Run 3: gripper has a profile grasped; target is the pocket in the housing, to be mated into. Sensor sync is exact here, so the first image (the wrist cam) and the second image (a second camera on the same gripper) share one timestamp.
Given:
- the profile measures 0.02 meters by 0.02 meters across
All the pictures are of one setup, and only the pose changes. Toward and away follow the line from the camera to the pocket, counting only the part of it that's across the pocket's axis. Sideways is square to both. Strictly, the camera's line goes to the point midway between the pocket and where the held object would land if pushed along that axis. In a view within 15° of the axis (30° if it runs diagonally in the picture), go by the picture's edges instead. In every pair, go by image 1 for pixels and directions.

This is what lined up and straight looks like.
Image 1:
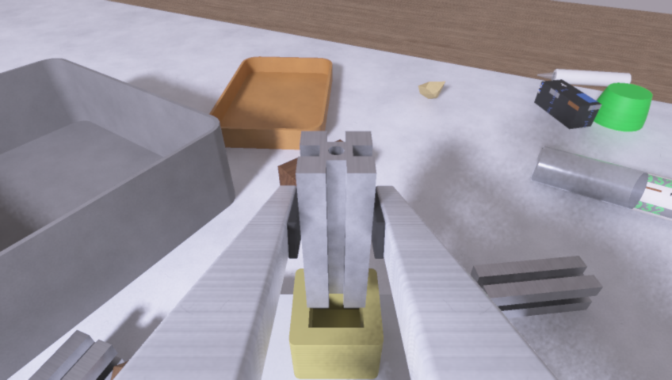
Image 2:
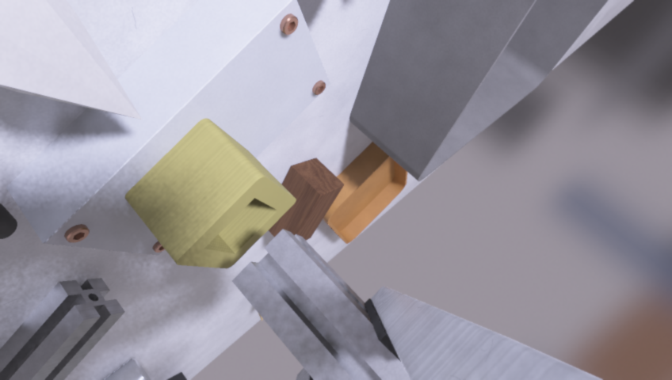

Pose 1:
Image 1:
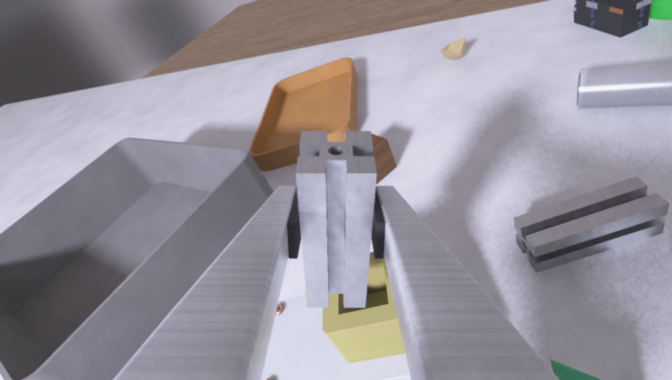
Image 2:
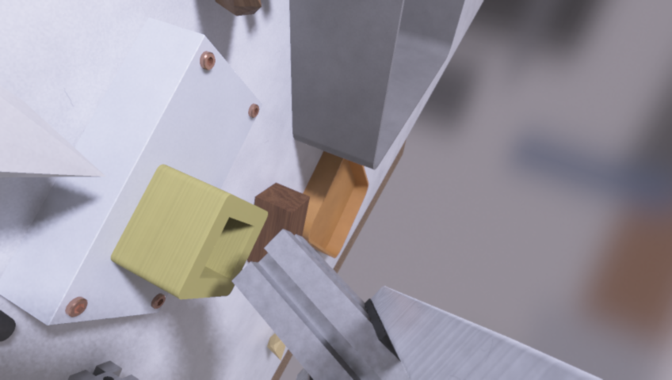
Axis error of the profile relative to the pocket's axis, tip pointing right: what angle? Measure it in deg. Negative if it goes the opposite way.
-19
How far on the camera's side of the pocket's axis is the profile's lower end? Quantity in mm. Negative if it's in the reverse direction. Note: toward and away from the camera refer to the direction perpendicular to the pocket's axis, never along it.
6.1
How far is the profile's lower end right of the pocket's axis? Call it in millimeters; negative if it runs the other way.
-7.6
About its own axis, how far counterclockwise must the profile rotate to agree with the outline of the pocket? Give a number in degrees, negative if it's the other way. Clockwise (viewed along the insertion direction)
0
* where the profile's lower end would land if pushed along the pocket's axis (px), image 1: [352, 308]

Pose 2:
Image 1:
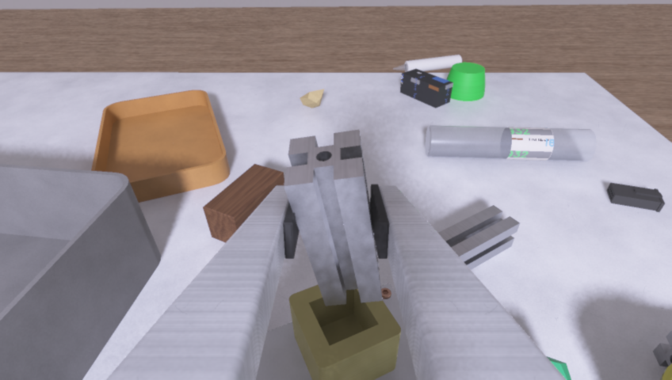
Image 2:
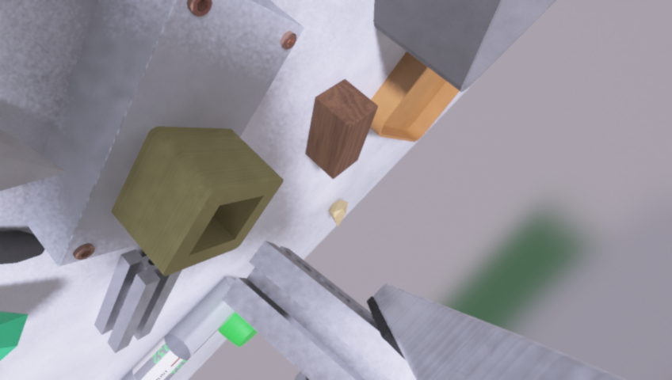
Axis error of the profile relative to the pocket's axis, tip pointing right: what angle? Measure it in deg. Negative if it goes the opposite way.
8
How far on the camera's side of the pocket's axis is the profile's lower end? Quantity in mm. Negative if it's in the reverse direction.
-3.2
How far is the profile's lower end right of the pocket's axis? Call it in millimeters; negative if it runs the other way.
3.7
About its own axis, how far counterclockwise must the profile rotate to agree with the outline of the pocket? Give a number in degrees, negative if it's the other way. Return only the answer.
25
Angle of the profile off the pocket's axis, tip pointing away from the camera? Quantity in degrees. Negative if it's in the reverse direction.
6
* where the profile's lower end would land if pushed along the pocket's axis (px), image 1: [352, 306]

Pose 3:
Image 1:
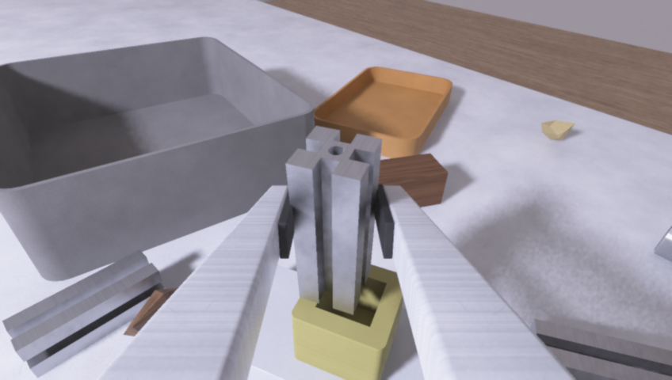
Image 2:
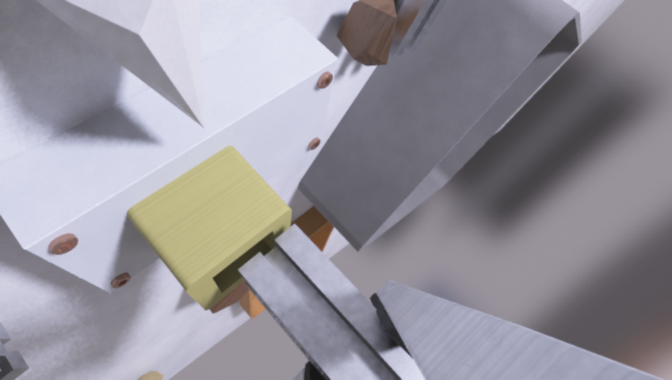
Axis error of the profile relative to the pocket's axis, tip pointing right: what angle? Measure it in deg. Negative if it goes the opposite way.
1
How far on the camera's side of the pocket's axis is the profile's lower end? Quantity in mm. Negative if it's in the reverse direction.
-2.2
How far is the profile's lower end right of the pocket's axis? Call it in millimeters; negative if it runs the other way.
-6.1
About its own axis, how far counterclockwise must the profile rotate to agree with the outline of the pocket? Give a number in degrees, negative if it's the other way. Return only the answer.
-2
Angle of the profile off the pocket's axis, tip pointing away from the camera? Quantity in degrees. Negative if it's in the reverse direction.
4
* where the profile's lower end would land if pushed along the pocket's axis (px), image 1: [335, 288]
